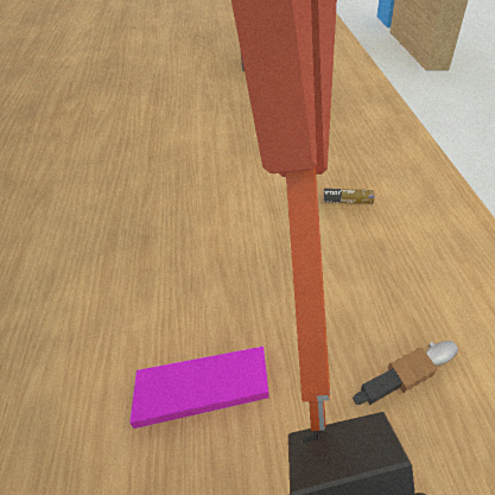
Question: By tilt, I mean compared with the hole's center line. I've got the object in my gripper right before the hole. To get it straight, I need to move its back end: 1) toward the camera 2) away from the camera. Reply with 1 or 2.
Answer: 2

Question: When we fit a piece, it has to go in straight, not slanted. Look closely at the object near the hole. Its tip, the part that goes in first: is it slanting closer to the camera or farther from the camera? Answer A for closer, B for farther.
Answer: B

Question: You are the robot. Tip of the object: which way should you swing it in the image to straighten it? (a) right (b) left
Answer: a

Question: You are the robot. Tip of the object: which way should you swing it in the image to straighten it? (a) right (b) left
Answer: a

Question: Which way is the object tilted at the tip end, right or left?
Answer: Left

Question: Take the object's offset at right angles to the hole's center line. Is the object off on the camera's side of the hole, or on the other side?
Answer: the other side

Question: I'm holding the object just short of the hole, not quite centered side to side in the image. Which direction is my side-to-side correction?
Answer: Leftward.

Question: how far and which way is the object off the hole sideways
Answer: 2.5 mm right
